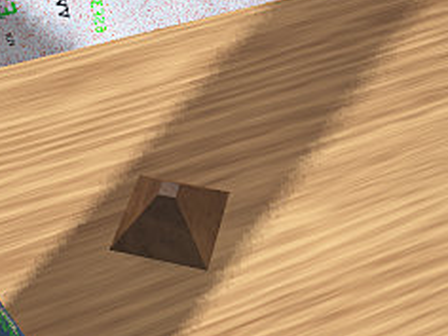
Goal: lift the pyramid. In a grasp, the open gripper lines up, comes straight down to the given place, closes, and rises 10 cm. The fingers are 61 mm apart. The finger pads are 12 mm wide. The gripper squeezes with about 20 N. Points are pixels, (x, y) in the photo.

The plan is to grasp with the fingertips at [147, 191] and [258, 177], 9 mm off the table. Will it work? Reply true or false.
false
